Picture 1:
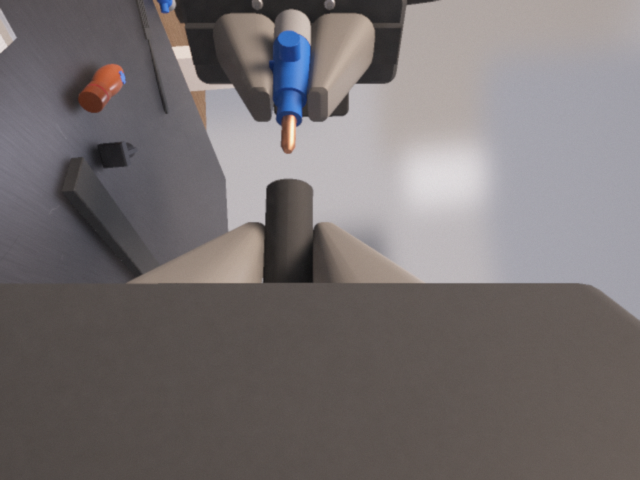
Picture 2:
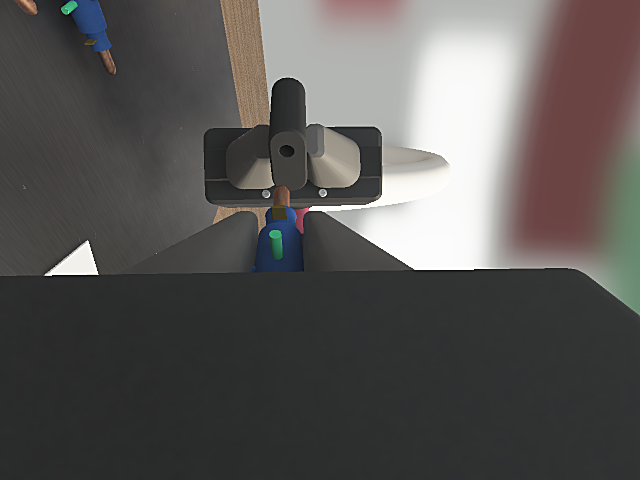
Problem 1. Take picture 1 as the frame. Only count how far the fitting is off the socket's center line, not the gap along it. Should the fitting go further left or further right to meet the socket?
right

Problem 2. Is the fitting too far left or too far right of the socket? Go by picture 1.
left

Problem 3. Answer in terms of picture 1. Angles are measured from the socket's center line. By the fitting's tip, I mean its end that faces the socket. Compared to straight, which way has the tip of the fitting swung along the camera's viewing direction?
Toward the camera
